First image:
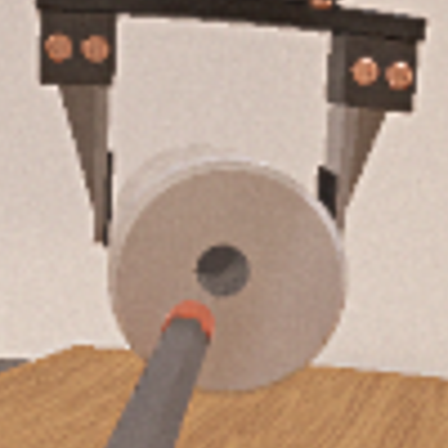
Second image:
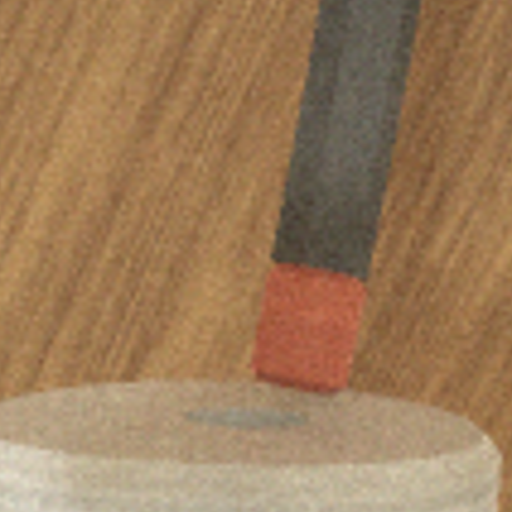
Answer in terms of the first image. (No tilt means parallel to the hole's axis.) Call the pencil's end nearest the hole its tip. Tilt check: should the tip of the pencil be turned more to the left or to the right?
left
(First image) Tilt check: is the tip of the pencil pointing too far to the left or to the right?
right
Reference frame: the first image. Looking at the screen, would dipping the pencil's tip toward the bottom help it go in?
Yes
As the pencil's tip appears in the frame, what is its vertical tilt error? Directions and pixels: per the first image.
Tip tilted up
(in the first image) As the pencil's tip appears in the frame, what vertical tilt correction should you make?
Tip tilted down
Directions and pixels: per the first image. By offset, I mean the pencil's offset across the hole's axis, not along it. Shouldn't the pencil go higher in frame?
Yes
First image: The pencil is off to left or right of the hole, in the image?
Left
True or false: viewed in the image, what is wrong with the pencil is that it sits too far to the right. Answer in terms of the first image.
False
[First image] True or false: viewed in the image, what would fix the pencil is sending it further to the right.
True
